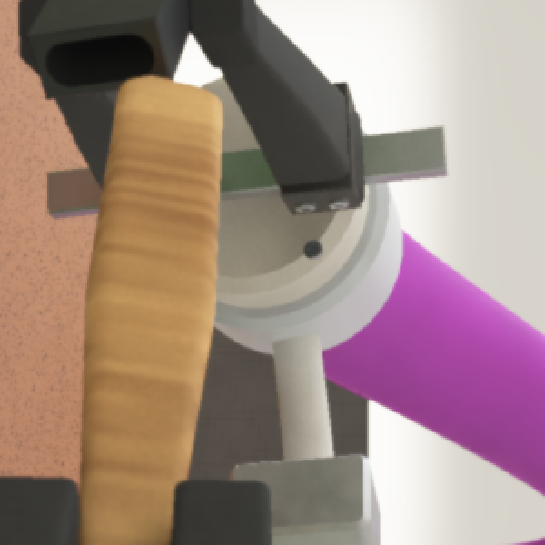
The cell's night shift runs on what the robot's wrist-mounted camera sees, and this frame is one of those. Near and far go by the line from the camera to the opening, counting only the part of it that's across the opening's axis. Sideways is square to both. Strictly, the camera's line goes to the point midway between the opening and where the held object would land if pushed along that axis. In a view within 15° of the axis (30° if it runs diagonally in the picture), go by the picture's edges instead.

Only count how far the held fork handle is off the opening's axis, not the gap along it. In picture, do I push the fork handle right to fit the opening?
No

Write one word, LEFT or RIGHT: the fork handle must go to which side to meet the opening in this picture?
LEFT

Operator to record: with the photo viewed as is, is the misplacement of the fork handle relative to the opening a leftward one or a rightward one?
Rightward

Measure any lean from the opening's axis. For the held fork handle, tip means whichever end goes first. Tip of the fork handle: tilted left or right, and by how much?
Left by 6.4°

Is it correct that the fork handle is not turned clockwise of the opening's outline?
No

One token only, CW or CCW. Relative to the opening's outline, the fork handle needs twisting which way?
CCW

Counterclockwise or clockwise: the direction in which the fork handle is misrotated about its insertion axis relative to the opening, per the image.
clockwise
